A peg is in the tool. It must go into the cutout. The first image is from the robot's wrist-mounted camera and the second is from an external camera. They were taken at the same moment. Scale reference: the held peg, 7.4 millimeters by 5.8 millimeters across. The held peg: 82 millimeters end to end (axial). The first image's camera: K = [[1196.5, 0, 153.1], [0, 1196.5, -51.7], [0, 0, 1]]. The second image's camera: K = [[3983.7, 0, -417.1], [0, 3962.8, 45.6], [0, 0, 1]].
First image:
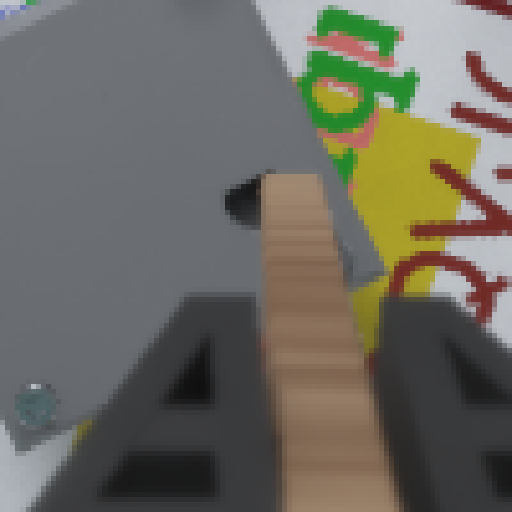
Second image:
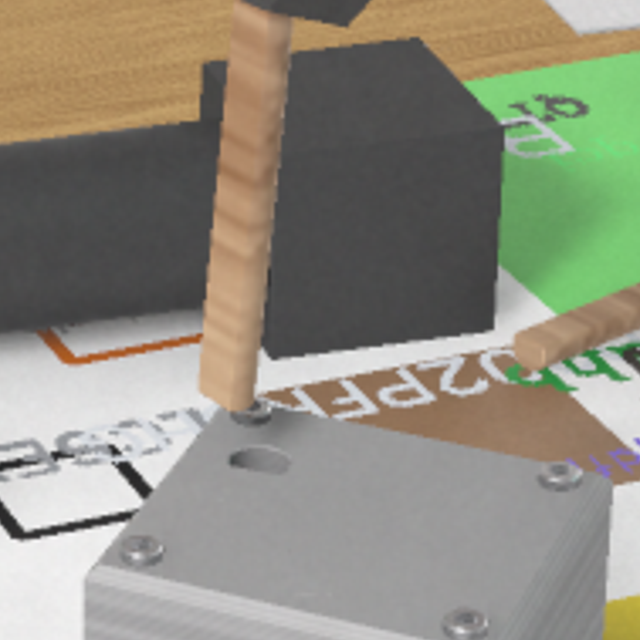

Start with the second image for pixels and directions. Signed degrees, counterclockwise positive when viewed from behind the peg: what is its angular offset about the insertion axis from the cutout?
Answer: -27

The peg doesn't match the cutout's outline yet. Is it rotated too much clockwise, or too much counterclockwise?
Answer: It's rotated too much clockwise.

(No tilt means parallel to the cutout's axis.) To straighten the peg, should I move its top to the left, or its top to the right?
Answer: Top to the left

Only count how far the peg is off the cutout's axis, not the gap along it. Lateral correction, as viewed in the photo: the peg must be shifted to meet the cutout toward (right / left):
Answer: Right

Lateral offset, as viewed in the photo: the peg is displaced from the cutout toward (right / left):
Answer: Left

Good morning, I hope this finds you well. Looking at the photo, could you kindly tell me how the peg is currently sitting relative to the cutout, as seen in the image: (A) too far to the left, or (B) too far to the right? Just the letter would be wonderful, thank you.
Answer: A
